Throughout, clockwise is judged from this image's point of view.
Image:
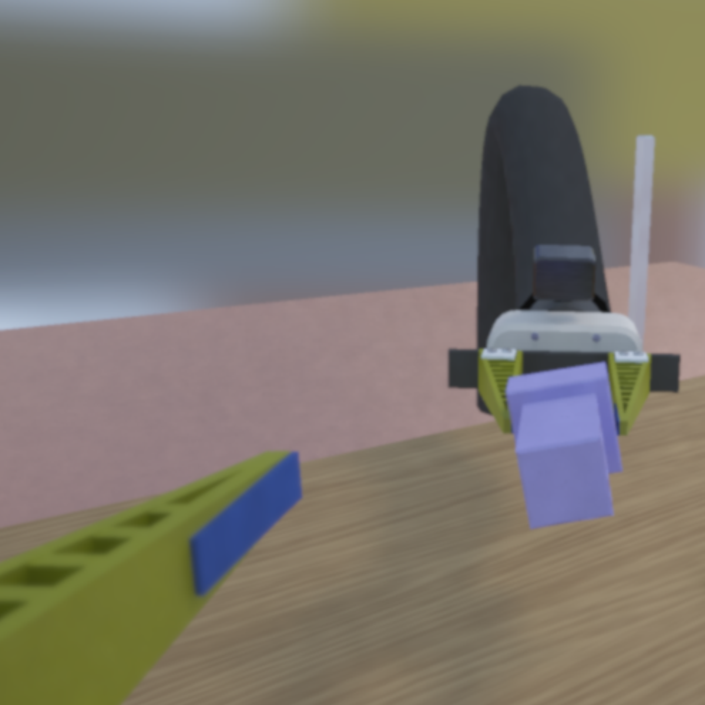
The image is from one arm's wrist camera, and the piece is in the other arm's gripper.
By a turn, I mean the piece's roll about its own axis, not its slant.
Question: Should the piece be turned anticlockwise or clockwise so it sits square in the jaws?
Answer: Clockwise
